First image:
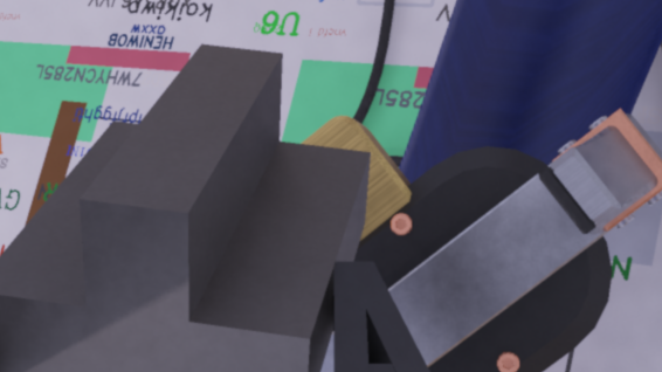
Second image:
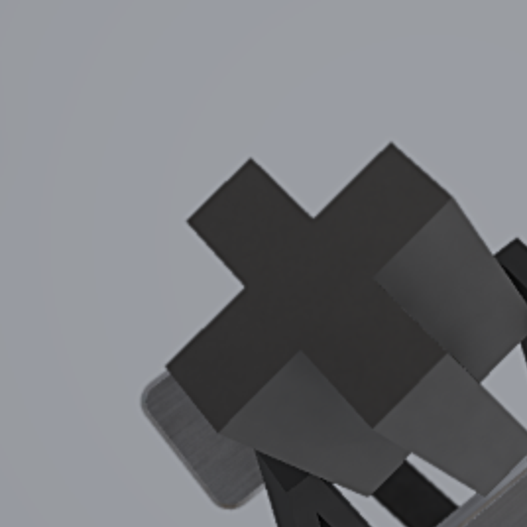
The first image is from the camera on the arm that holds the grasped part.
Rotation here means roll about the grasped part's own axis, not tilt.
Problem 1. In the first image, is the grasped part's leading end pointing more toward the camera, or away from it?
Away

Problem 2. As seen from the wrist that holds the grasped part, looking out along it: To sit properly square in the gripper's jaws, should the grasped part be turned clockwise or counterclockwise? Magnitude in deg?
3° counterclockwise

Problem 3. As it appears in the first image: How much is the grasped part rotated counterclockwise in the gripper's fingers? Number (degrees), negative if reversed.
-3

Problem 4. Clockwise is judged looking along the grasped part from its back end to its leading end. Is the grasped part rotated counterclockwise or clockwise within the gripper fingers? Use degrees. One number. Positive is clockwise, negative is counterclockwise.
3
